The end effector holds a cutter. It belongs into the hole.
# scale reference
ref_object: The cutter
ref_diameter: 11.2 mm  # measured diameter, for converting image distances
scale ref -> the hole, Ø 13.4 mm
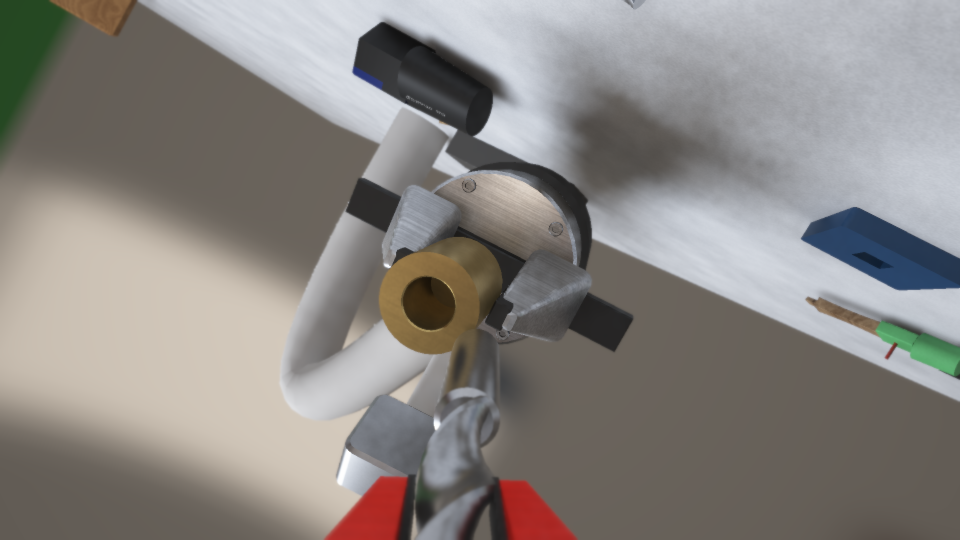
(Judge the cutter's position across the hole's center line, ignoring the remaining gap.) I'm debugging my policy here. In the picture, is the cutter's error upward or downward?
Downward
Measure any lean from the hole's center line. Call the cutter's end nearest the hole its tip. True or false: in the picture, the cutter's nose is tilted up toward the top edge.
False
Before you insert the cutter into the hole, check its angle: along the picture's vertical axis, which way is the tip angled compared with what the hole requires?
Down
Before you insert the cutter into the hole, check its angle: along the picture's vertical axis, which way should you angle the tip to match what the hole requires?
Up
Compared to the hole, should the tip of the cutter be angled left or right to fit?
Right.
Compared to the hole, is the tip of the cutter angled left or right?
Left.
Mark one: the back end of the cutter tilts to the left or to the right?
right
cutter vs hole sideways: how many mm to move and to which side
12 mm, left
